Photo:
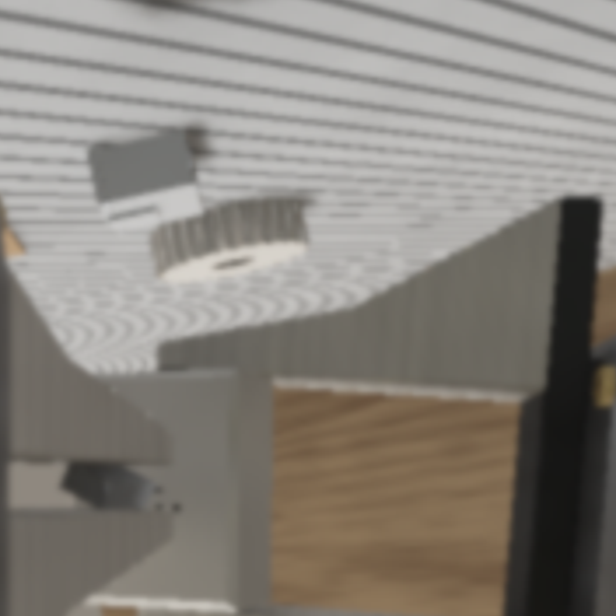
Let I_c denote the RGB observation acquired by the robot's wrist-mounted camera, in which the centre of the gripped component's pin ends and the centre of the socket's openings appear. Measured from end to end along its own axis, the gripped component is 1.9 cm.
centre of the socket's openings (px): (167, 507)
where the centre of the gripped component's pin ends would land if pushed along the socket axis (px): (166, 486)
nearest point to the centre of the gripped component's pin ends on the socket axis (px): (153, 508)
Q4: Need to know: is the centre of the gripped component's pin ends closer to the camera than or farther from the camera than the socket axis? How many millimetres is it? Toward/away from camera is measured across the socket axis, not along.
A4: farther, 0.1 mm
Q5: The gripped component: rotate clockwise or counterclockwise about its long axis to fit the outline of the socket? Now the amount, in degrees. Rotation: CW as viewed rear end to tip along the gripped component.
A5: Can't tell exactly from this view: probably between 17° counterclockwise and 55° counterclockwise. A closer look or another angle would help.
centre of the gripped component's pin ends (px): (152, 485)
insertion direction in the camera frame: [0.36, -0.02, 0.93]
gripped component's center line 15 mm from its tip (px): (101, 485)
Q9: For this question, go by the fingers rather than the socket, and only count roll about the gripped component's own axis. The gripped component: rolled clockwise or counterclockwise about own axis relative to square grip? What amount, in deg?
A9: Hard to tell from this view: somewhere between 34° clockwise and 4° counterclockwise. I'd look again from closer, or from another side.
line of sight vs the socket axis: 24°
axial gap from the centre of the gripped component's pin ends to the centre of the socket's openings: 4.7 mm
